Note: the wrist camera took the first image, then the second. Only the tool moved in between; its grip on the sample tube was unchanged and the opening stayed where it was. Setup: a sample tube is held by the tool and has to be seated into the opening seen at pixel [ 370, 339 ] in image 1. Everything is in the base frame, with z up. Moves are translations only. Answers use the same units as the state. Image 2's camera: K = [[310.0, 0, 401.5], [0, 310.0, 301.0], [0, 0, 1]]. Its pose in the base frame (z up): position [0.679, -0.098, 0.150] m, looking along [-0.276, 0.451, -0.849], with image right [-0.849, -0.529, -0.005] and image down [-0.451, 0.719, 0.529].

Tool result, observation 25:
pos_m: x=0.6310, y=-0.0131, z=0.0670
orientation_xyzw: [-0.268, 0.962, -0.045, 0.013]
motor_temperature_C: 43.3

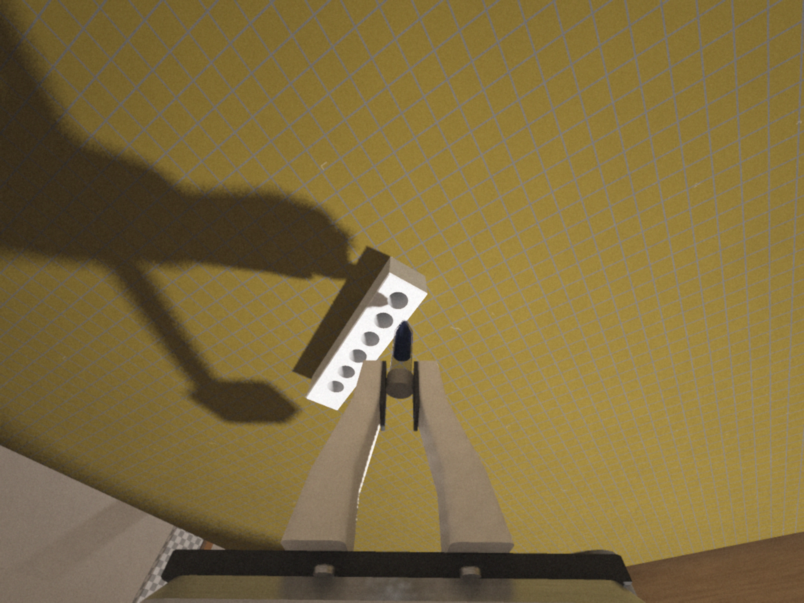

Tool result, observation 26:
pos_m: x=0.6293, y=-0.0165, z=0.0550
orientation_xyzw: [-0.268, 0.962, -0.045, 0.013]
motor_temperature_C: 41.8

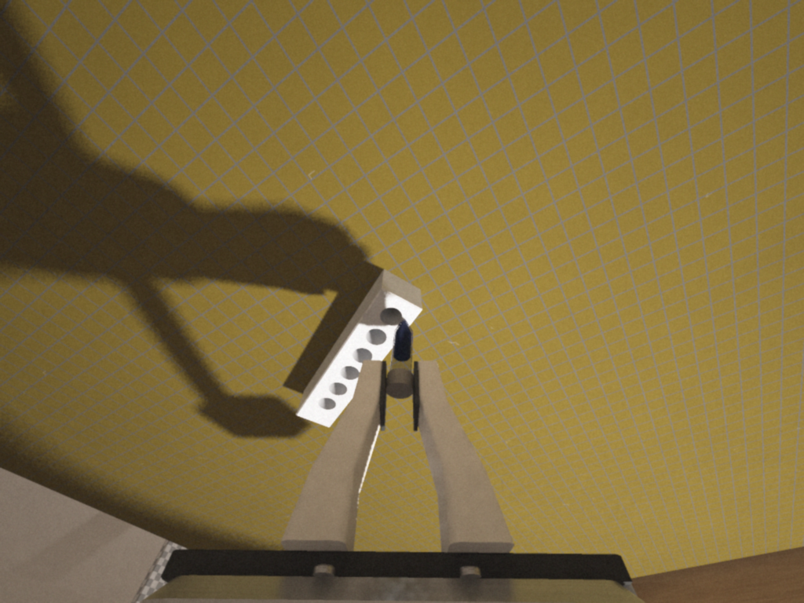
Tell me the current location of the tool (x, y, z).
x=0.6293, y=-0.0165, z=0.0550
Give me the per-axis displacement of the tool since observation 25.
x=-0.0017, y=-0.0034, z=-0.0120
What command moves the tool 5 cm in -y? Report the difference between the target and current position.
x=0.0000, y=-0.0500, z=0.0000
